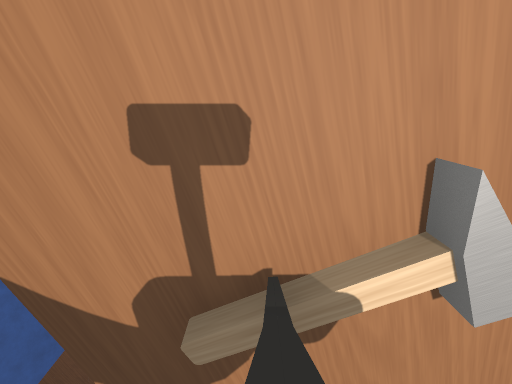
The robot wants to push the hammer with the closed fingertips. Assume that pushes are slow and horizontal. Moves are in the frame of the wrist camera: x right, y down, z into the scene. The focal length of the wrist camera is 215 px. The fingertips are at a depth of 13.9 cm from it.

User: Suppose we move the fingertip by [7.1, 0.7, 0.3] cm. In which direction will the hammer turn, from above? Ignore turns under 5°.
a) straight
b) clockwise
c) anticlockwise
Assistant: c

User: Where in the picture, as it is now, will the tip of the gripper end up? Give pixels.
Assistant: [379, 290]

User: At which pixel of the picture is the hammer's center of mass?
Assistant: [450, 260]

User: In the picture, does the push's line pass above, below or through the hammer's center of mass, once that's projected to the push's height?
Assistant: Below it
